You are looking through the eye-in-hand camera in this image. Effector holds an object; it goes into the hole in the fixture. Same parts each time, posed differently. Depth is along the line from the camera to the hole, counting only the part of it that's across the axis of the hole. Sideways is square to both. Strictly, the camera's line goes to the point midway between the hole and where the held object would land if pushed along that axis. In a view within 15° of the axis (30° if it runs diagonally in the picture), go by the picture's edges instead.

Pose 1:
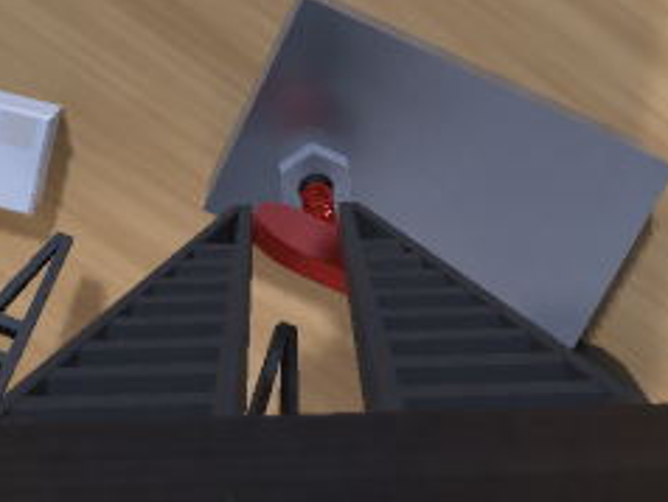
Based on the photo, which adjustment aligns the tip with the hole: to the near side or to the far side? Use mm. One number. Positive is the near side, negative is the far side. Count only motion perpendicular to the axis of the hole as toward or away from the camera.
0.0

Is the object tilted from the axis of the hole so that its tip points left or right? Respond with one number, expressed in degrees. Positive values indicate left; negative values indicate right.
0.0

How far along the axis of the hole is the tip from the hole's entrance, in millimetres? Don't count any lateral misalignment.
2.7 mm

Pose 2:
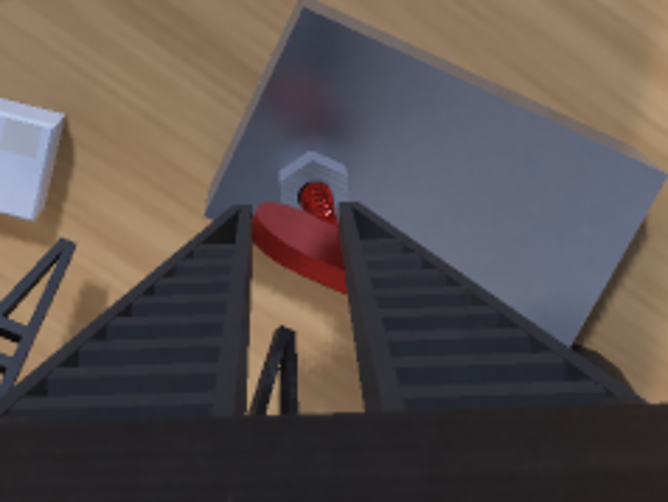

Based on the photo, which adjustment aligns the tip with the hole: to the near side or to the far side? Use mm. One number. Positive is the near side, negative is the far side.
-2.1

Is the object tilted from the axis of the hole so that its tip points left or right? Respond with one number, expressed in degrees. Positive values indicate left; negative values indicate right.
0.0

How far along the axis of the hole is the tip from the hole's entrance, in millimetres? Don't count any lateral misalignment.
5.2 mm

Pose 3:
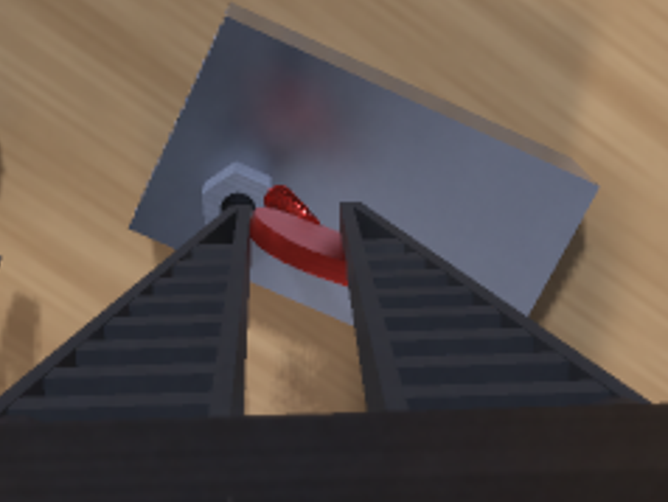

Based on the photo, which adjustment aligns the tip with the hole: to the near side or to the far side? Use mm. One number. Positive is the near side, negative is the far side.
-3.2

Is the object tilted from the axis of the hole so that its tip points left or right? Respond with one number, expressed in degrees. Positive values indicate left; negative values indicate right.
16.1

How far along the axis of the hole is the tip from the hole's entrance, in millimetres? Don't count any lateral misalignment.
3.1 mm

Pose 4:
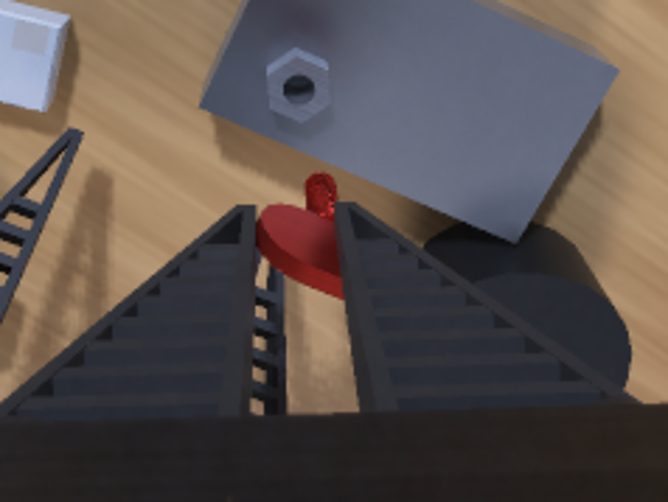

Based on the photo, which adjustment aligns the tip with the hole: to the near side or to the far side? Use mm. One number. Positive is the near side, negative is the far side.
7.2

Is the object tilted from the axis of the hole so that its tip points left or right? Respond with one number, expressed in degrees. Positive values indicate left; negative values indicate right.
0.0

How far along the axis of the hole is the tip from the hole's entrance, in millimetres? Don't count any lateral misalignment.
24.6 mm

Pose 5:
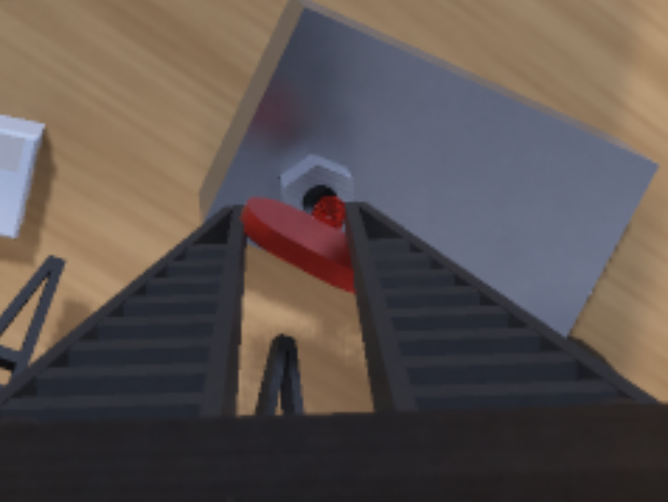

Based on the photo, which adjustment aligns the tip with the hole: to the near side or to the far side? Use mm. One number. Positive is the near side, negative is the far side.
1.1

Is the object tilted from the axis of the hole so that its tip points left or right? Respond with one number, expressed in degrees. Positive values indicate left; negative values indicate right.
-11.1

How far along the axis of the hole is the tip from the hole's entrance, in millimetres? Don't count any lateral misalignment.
2.3 mm

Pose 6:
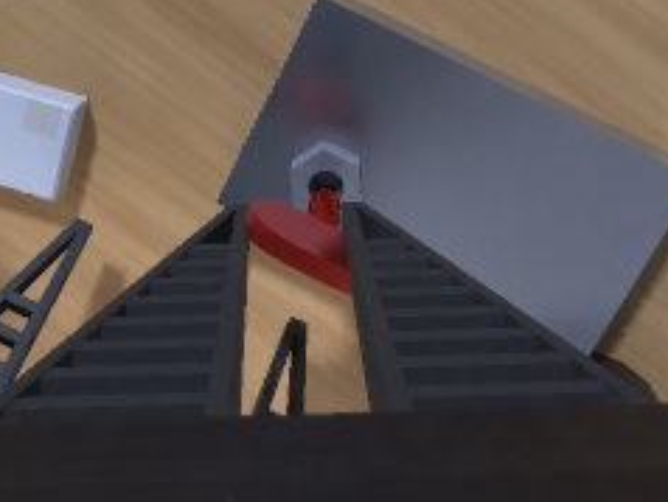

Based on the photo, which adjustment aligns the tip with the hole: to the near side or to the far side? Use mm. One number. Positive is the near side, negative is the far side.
1.1

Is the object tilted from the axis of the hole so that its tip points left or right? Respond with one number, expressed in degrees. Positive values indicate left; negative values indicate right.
-0.6

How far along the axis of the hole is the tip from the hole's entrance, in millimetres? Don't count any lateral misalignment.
4.5 mm

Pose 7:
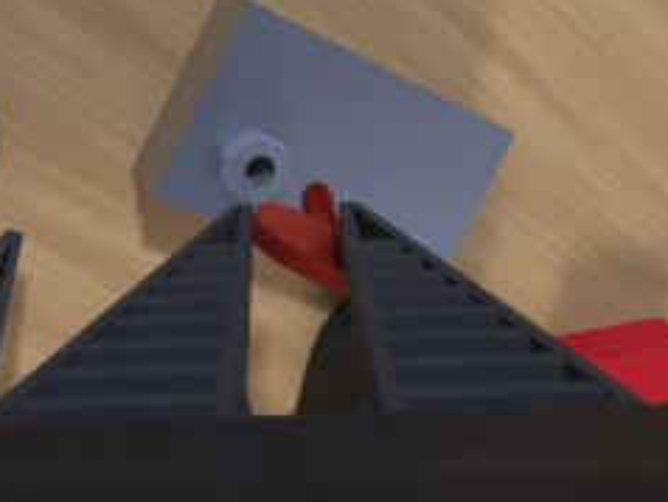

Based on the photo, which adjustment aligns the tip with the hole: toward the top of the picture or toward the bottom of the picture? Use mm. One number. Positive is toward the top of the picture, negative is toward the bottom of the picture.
-4.5

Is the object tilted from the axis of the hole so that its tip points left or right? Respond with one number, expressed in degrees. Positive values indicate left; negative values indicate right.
-21.8

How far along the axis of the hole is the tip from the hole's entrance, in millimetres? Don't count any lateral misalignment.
24.0 mm
